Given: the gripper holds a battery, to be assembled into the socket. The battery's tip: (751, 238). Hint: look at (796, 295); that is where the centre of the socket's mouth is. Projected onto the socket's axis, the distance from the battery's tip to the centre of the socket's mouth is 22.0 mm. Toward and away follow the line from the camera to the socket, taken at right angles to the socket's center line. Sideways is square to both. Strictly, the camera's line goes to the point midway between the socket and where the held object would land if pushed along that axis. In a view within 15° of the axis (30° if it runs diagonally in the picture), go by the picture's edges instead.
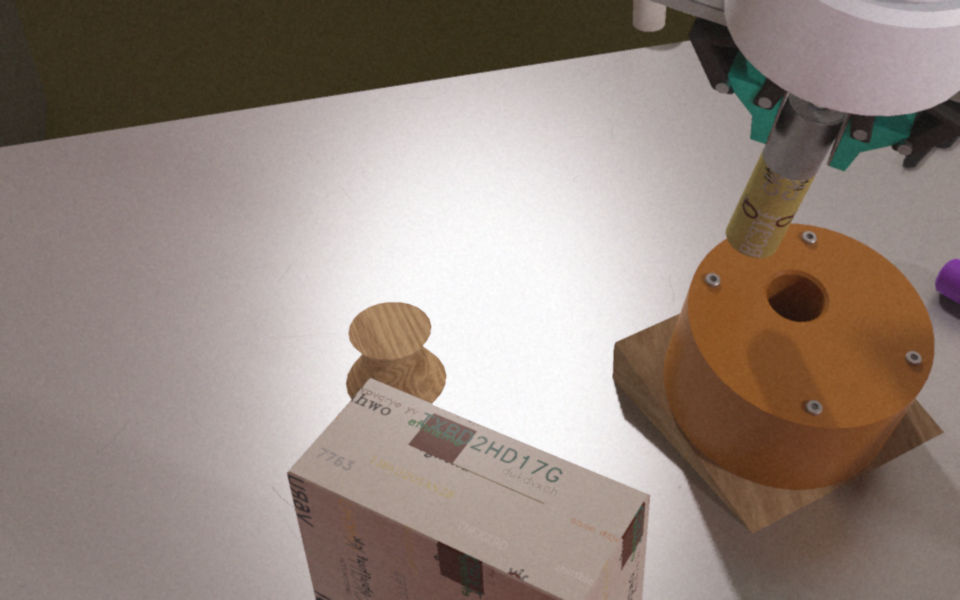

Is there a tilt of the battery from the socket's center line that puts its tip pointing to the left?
yes
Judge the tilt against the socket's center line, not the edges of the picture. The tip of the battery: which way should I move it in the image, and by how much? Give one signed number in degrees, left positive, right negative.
-3°
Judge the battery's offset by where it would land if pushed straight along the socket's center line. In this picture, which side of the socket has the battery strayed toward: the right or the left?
It has strayed toward the left.
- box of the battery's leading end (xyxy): [725, 218, 777, 259]
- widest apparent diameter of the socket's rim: 61 px
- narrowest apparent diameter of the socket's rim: 45 px
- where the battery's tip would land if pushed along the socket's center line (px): (738, 272)
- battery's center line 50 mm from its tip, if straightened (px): (786, 151)
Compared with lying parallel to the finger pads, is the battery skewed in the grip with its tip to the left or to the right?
left
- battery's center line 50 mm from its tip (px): (797, 145)
